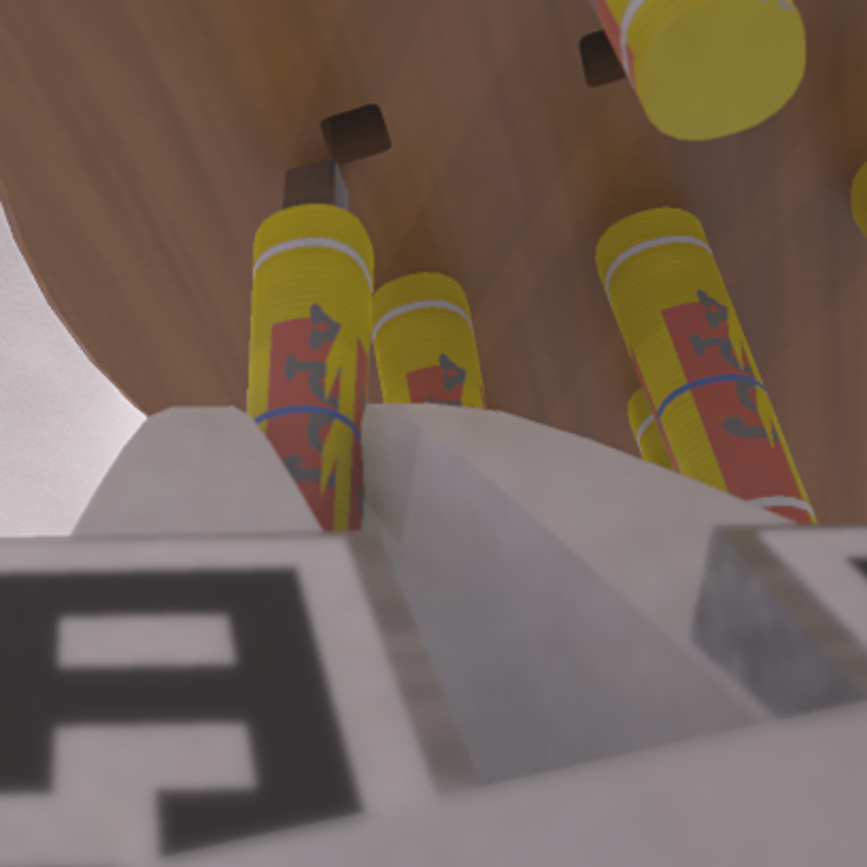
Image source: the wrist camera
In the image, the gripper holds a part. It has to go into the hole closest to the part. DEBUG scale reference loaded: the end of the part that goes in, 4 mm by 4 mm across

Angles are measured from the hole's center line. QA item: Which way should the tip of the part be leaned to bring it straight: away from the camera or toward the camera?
The tip should be leaned 4° away from the camera.

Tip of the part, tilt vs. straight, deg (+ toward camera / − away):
4°

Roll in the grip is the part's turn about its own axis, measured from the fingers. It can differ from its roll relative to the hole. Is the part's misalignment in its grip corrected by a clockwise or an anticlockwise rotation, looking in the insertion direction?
Clockwise

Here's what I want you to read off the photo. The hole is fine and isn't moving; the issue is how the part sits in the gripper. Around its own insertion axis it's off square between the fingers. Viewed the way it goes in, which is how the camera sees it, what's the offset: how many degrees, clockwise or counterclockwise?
25 degrees counterclockwise

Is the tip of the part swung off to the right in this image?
Yes.

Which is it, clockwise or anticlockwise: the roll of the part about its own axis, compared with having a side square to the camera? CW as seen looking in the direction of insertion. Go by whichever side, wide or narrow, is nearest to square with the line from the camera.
Anticlockwise

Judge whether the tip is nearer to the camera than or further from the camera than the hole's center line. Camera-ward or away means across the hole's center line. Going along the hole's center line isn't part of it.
Further

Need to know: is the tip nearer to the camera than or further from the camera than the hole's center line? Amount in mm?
Further, 3.2 mm
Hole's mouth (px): [356, 134]
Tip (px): [316, 182]
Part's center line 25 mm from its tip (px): [305, 449]
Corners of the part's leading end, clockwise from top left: [283, 169], [334, 156], [349, 194], [300, 206]
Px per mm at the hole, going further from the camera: 11.1
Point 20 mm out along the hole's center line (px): [383, 319]

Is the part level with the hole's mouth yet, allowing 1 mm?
Yes
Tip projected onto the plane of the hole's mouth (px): [316, 176]
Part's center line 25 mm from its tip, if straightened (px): [342, 427]
